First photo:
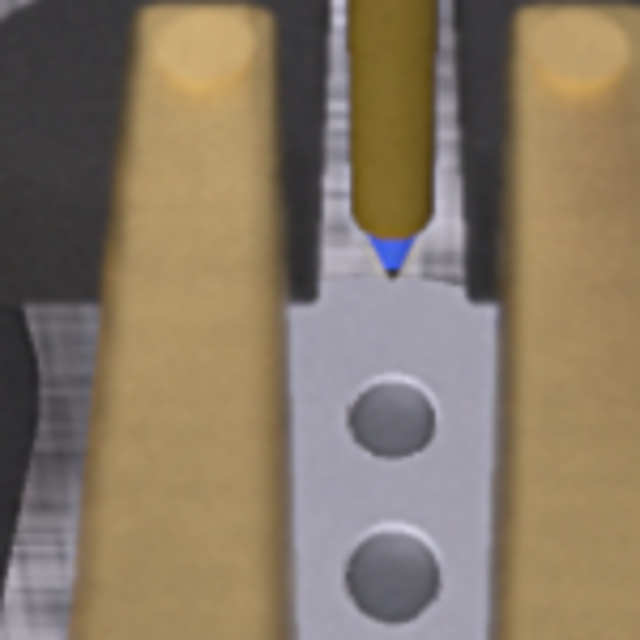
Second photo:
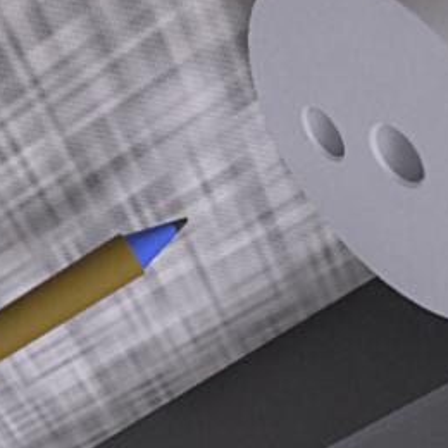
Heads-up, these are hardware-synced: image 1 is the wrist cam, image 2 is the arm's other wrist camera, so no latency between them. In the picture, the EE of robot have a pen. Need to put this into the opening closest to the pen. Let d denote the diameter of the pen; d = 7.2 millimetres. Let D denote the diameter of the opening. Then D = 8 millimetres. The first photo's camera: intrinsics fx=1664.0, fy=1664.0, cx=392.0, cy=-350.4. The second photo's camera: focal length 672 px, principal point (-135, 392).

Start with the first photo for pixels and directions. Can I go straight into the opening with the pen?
Yes. It's lined up and straight, so slide it straight in.
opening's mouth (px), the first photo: (392, 415)
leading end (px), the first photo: (392, 276)
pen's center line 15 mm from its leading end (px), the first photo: (392, 154)
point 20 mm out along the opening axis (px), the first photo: (392, 271)
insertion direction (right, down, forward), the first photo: [0.00, 0.86, 0.51]
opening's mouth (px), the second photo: (322, 134)
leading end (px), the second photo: (187, 219)
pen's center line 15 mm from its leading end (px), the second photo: (93, 277)
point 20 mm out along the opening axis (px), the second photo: (183, 220)
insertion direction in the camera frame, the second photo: [0.80, -0.51, -0.30]
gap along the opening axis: 19.6 mm
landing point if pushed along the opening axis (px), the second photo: (323, 134)
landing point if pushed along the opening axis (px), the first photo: (392, 417)
